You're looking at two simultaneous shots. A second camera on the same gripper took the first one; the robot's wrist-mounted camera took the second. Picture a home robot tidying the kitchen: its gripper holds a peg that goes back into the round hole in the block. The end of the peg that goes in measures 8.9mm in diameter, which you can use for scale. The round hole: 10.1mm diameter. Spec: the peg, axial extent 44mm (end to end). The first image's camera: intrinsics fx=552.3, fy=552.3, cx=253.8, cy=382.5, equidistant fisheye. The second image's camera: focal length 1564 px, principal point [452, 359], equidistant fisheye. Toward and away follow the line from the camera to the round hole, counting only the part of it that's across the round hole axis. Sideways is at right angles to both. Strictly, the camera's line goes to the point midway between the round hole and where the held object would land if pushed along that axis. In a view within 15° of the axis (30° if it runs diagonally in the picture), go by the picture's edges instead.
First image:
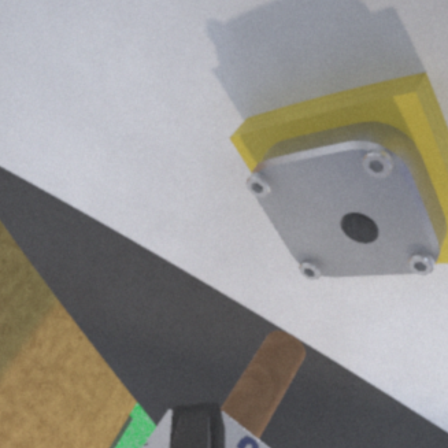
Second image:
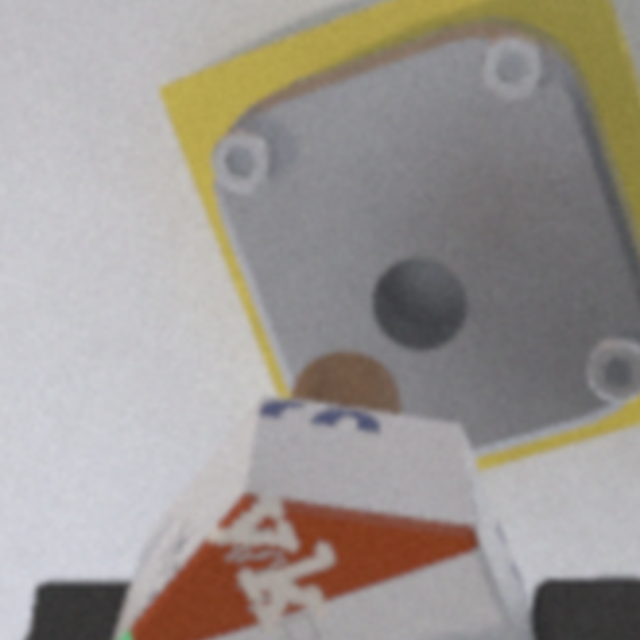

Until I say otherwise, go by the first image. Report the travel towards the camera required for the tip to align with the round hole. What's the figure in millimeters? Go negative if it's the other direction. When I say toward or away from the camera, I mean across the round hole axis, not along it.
0.9
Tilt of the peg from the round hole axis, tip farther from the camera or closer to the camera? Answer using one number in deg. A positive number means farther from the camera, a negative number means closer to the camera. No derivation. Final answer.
10.3
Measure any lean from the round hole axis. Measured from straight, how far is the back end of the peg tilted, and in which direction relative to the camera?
10.3°, toward the camera
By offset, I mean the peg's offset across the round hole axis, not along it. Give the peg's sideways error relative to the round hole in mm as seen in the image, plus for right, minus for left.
-2.6 mm
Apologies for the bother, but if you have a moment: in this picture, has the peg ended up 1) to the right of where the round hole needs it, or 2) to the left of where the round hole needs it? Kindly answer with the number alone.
2
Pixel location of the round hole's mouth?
[359, 228]
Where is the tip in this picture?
[287, 344]
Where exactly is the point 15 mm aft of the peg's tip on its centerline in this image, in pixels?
[256, 395]
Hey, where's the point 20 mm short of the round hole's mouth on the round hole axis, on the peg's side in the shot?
[331, 284]
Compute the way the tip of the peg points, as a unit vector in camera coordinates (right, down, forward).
[0.43, -0.69, 0.58]
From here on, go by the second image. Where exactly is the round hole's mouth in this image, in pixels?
[419, 304]
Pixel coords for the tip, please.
[345, 399]
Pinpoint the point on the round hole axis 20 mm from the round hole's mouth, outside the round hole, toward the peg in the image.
[385, 362]
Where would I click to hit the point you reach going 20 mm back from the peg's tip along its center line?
[339, 502]
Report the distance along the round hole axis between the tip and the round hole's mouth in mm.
38.7 mm
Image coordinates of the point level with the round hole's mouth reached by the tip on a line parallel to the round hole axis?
[420, 279]
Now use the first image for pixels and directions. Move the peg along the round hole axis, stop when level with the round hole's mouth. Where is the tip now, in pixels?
[349, 225]
